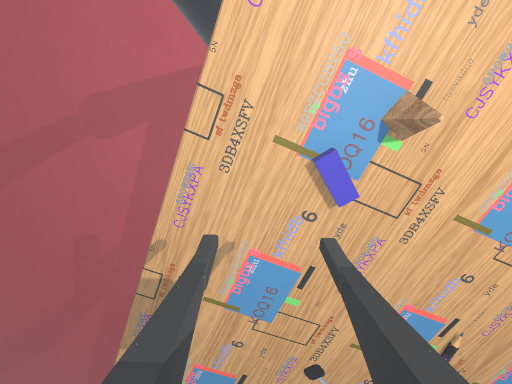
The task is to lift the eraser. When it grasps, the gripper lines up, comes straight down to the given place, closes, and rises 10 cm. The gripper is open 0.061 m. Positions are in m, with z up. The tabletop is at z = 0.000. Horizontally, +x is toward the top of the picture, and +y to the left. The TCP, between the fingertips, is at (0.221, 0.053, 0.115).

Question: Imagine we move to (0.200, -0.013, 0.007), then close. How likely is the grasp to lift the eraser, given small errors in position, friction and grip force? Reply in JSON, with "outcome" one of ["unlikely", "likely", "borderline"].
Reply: {"outcome": "unlikely"}

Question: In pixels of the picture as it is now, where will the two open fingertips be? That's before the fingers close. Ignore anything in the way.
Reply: (296, 202) and (351, 204)

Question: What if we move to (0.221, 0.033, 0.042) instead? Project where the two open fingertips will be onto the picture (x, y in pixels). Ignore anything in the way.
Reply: (253, 196) and (319, 198)

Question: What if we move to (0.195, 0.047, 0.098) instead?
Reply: (233, 258) and (319, 261)

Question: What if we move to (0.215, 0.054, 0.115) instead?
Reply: (216, 249) and (316, 252)

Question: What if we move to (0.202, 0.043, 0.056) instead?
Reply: (241, 222) and (310, 224)

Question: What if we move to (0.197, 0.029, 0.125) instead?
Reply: (258, 283) and (360, 286)

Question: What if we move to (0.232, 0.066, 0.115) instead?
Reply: (195, 224) and (299, 227)

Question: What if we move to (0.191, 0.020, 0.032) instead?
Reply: (266, 220) and (327, 222)

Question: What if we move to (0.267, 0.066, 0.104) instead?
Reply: (193, 160) and (299, 163)
